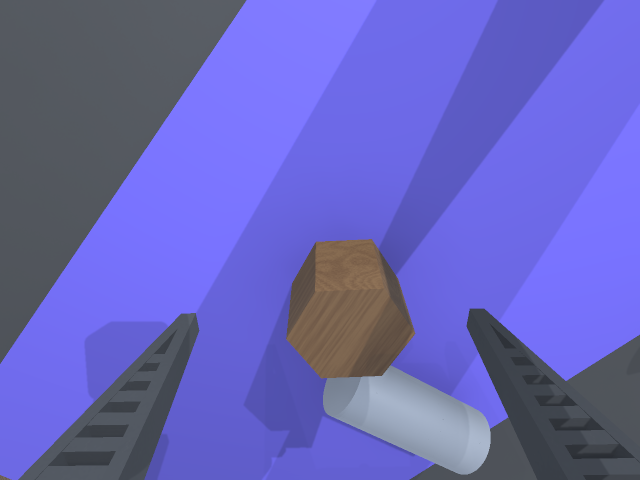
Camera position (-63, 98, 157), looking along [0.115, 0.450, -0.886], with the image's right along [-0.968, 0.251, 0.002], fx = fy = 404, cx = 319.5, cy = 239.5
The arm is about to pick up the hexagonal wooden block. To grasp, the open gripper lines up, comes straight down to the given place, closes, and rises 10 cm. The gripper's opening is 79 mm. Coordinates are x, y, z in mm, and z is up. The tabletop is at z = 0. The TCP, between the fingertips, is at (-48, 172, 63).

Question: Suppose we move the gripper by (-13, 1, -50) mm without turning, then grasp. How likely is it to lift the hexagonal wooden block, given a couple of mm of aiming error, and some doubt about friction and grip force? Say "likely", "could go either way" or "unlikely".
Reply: unlikely

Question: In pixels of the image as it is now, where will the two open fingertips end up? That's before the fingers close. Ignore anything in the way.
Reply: (261, 235) and (459, 232)

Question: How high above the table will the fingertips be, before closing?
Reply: 13 mm
